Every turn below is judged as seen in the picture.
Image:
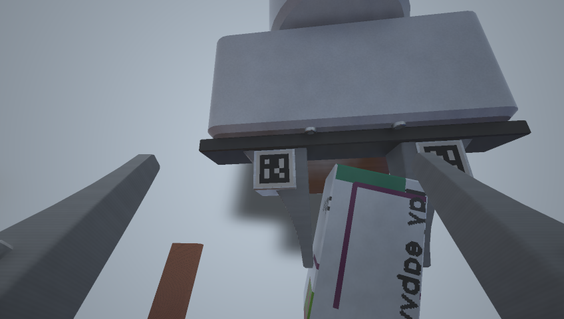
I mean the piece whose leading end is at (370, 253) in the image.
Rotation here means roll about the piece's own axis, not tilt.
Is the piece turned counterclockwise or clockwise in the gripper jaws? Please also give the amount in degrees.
15.4 degrees clockwise
